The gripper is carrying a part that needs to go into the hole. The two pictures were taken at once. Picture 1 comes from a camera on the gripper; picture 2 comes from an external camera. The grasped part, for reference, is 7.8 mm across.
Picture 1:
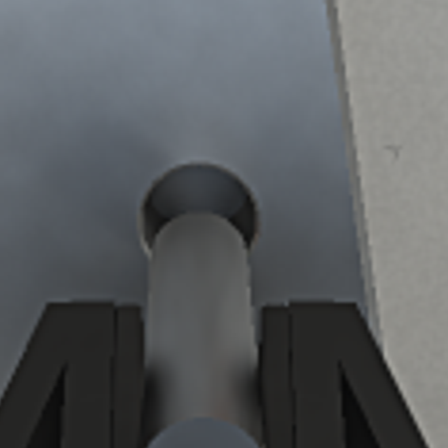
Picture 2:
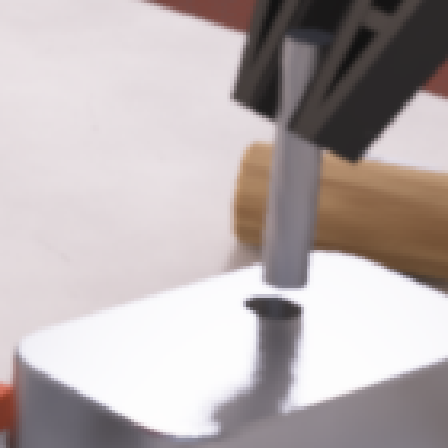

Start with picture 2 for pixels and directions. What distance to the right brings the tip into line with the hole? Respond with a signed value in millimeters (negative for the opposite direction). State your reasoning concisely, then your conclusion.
Tip at (284, 282), hole at (273, 306)
Gap along the axis ≈ 4.0 mm
Pushed straight in, it lands at (282, 305)
Its miss has a component of 8.5 px to the right
Scale that way ≈ 6.38 px/mm
Offset = 8.5 / 6.38 = 1.3 mm
Answer: -1.3
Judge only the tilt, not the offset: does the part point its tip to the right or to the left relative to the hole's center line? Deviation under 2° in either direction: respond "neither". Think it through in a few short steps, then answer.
Tip at (284, 282)
30 mm back along its center line: (303, 104)
If it were straight, that would be at (302, 104)
The difference has a component of 0.2 px to the right
At about 6.5 px/mm, that's 0.2 / 6.5 = 0.0 mm
Its tail end leans asin(0.0 / 30) = 0° that way
Answer: neither
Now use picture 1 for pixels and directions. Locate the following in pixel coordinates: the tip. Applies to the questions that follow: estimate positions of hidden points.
(198, 257)
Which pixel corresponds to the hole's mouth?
(199, 223)
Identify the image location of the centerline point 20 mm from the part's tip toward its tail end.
(200, 348)
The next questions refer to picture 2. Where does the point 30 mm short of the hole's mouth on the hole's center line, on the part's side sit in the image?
(291, 129)
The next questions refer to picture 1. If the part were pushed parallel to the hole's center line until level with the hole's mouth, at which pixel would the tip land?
(198, 242)
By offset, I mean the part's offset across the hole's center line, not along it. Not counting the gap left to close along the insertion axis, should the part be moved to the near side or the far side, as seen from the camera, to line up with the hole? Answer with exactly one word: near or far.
near
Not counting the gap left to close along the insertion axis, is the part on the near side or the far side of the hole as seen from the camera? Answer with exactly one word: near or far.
far
